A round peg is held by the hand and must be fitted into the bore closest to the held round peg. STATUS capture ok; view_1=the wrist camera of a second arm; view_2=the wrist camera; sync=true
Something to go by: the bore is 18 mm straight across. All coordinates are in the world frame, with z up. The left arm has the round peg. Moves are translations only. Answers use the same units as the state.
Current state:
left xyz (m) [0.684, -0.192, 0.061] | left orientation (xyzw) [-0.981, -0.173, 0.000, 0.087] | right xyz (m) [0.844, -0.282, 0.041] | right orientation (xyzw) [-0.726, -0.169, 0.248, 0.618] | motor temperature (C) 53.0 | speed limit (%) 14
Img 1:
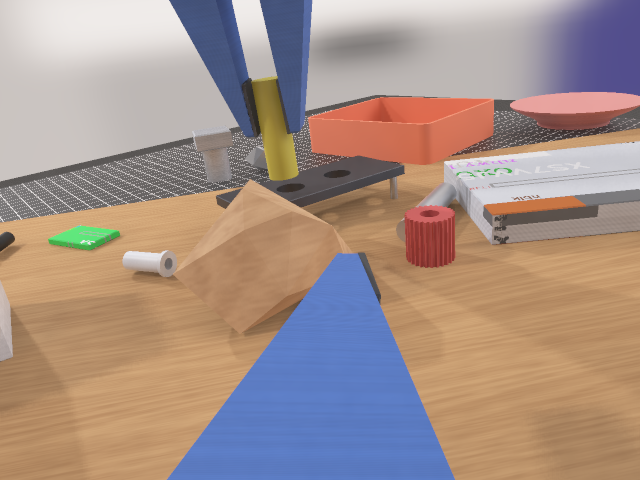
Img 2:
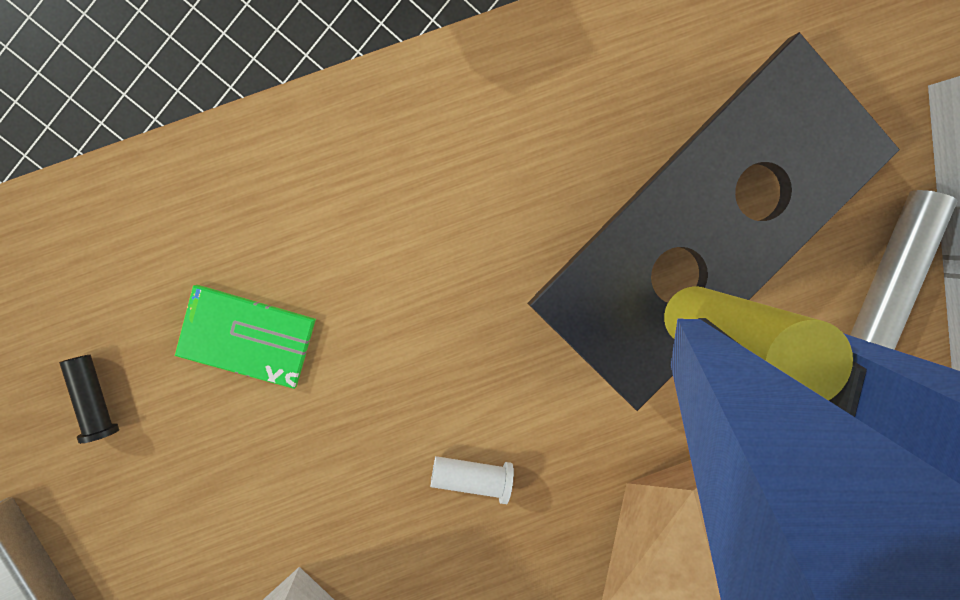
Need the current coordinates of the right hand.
[0.844, -0.282, 0.041]
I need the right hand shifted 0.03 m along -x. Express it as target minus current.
[-0.030, 0.000, 0.000]
